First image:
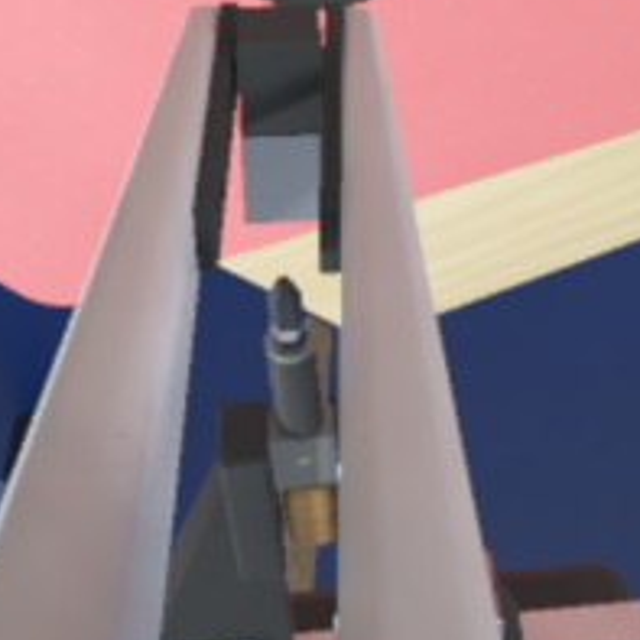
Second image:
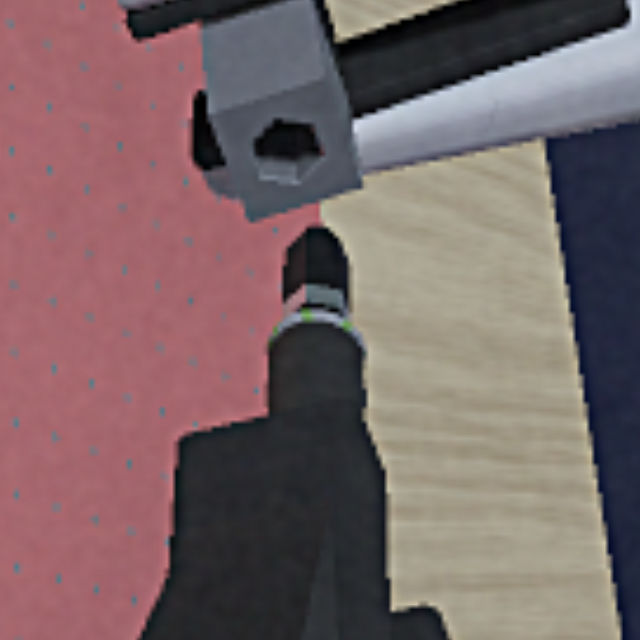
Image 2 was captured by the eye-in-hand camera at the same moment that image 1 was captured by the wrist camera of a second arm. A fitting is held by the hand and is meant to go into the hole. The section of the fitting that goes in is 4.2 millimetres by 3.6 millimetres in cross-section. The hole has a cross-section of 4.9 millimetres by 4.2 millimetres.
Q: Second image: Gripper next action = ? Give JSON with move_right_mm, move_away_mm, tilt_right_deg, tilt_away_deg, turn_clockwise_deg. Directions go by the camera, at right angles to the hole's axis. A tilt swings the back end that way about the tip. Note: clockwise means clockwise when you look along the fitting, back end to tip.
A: {"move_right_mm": -1.1, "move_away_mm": 0.4, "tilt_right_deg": 6, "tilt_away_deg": -5, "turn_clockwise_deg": 0}
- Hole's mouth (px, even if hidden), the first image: [282, 199]
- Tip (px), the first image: [282, 280]
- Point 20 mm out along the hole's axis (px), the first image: [285, 325]
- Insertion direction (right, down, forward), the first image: [0.00, -0.84, -0.54]
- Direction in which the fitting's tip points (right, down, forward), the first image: [-0.05, -0.77, -0.64]
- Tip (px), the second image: [316, 236]
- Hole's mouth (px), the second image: [286, 151]
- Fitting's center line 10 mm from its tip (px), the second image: [316, 339]
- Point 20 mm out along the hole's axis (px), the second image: [311, 320]
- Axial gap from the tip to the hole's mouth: 11.5 mm
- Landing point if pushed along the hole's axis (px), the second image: [302, 143]
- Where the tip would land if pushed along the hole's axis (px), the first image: [280, 206]
